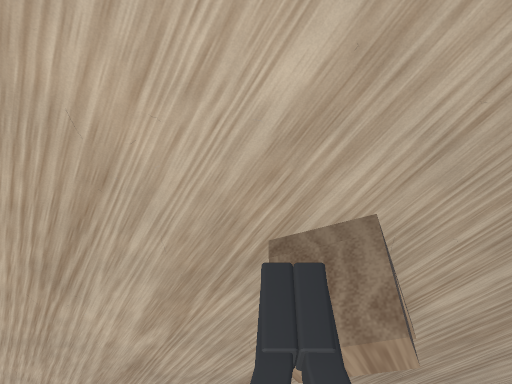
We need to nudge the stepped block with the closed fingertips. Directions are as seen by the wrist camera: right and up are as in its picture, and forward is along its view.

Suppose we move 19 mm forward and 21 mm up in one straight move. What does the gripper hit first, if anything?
Nothing

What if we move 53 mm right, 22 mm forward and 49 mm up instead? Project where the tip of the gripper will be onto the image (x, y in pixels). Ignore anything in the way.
[427, 132]

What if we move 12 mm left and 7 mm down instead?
[253, 298]

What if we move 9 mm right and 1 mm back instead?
[319, 276]

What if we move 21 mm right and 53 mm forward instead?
[327, 250]

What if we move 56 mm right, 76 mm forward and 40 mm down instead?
[385, 322]

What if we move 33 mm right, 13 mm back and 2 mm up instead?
[412, 279]

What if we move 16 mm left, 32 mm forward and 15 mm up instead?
[244, 221]
